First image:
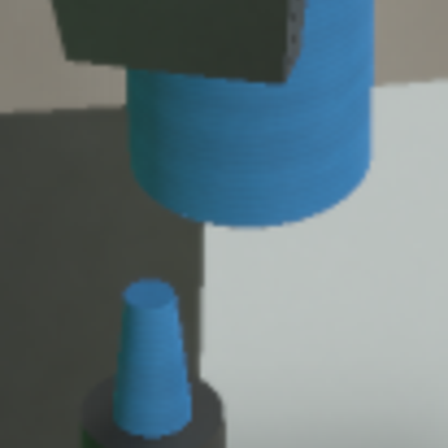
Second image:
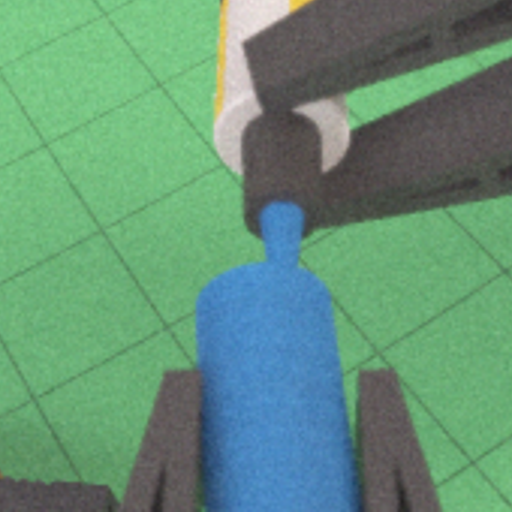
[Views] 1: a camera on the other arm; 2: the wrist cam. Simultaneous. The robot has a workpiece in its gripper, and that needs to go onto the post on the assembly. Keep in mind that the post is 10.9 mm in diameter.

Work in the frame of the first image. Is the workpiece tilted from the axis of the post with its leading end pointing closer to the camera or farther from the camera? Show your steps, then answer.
If it were straight, the workpiece would be seen about 58° from end-on
It's seen about 54° from end-on
Its tail end leans 58 - 54 = 4° closer to the camera, so its leading end points farther from the camera
Answer: Farther
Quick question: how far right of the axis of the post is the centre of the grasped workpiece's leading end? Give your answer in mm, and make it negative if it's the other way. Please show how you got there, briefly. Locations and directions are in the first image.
Leading end at (250, 157), post at (149, 294)
Gap along the axis ≈ 10.4 mm
Pushed straight on, it lands at (249, 290)
Its miss has a component of 99.8 px right
Scale that way ≈ 15.29 px/mm
Offset = 99.8 / 15.29 = 6.5 mm
Answer: +6.5
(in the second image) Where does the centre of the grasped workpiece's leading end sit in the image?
(263, 306)
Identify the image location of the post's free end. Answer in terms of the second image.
(282, 275)
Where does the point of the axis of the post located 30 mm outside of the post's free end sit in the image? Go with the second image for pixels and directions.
(283, 478)
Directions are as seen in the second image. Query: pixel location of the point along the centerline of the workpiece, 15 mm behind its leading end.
(273, 410)
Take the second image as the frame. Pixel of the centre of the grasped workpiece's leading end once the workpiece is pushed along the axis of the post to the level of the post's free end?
(263, 240)
